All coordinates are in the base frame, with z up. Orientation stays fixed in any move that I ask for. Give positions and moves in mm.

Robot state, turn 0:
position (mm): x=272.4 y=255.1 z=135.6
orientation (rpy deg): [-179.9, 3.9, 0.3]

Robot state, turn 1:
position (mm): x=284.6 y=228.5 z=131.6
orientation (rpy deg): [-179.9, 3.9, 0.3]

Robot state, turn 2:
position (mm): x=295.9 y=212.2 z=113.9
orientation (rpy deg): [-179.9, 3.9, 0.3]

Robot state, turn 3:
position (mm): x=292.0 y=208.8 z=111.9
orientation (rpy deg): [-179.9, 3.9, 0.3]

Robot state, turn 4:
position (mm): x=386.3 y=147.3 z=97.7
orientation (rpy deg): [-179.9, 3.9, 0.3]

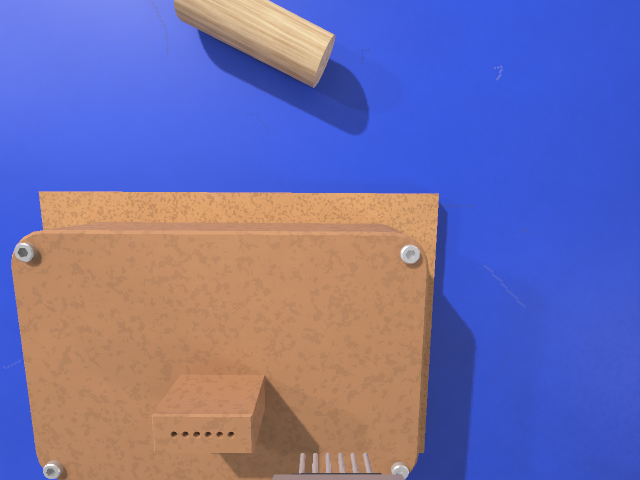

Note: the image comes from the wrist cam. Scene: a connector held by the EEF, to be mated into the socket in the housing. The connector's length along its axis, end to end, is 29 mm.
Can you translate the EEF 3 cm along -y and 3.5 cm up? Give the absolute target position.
x=386.3 y=117.3 z=132.7
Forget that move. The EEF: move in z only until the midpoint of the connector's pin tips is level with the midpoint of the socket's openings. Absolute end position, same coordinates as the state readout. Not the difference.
x=386.3 y=147.3 z=91.2
